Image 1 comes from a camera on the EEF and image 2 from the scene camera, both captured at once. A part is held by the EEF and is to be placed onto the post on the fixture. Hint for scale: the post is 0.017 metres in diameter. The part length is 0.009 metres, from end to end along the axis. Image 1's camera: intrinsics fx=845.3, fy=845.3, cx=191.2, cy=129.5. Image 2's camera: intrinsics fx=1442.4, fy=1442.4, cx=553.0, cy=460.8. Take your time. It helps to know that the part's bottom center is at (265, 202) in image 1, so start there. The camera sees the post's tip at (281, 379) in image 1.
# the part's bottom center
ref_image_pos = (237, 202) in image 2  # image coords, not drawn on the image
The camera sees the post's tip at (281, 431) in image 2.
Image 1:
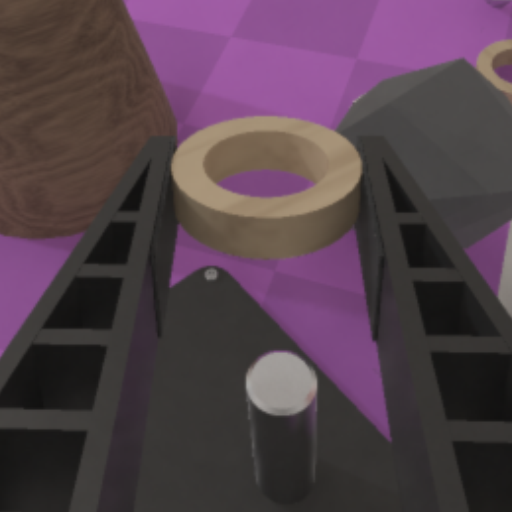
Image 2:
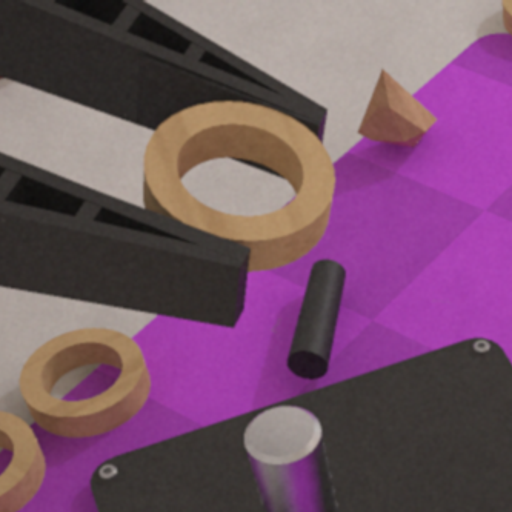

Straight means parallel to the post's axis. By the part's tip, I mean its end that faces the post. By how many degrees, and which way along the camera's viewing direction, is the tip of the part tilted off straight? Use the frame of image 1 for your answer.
16° toward the camera

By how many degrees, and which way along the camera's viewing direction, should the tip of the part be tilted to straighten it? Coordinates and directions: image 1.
16° away from the camera

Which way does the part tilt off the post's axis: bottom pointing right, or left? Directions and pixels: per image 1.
Left

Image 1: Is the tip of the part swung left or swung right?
It's swung left.

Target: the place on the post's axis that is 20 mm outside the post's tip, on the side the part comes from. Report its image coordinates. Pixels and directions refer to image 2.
(266, 368)

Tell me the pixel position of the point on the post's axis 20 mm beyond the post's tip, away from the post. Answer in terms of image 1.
(279, 335)

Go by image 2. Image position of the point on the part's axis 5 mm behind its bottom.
(239, 183)

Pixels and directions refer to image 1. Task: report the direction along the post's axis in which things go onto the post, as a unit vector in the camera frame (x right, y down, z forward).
[0.10, 0.70, 0.71]

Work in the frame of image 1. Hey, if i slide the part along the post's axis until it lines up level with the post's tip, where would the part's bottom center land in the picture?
(275, 372)

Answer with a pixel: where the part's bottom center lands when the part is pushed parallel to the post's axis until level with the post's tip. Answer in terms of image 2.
(291, 427)

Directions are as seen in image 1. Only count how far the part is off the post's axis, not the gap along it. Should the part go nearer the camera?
Yes

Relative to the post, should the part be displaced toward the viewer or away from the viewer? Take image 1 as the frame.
Toward the viewer

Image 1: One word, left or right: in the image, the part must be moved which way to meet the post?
right

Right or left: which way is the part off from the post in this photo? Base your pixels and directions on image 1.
It's off to the left.

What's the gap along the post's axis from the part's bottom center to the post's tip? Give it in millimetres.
64.3 mm
